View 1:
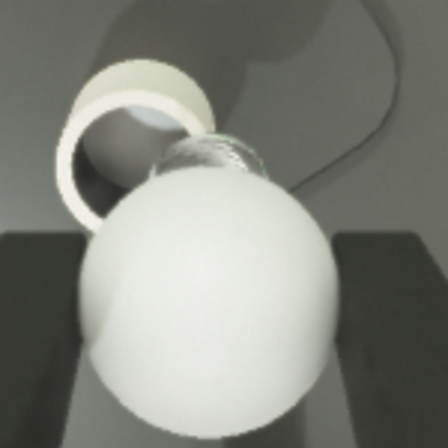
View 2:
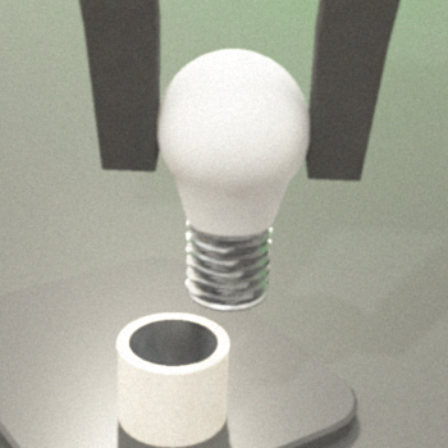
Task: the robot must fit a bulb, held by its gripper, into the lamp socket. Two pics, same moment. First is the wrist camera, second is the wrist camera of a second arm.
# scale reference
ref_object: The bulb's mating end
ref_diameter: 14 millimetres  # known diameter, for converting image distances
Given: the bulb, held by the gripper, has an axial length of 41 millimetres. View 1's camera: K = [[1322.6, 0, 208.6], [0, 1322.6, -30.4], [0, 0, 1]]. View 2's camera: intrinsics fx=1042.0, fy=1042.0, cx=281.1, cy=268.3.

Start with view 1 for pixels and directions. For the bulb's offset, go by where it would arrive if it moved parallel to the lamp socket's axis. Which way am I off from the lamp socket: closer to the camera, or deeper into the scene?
Closer to the camera.
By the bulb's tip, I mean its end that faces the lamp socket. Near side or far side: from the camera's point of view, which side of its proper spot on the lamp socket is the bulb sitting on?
Near side
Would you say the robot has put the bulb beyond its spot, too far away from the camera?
No
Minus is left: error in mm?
8.6 mm
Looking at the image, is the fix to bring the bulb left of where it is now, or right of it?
The fix is to bring it left.
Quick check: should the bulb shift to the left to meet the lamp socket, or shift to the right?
It should shift to the left.
